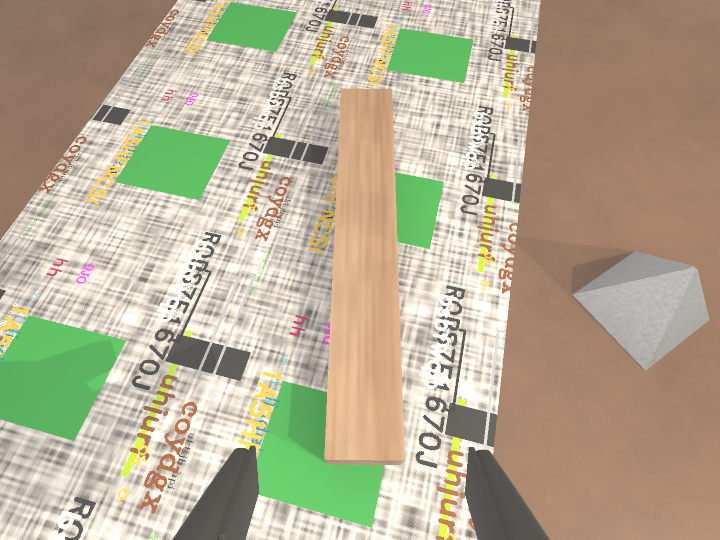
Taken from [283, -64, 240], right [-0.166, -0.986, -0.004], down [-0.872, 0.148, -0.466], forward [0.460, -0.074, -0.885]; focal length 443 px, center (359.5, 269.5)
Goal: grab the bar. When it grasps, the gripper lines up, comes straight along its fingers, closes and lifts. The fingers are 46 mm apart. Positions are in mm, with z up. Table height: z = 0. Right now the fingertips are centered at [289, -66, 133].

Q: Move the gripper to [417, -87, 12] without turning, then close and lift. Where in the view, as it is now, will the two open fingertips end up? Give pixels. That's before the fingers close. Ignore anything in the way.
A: [322, 246] and [399, 246]

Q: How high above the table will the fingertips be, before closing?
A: 12 mm

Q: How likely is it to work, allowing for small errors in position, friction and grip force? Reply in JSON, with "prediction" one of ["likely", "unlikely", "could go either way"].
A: {"prediction": "likely"}

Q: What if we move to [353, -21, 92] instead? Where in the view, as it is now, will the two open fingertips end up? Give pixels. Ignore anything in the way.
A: [145, 309] and [273, 310]

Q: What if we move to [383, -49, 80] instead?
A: [231, 244] and [340, 244]

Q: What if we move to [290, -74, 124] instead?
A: [300, 461] and [490, 463]

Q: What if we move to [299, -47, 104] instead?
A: [211, 450] and [372, 451]

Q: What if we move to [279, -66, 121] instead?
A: [271, 521] and [468, 522]

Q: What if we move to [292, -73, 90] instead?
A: [309, 463] and [457, 464]

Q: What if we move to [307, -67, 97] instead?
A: [283, 415] and [431, 416]
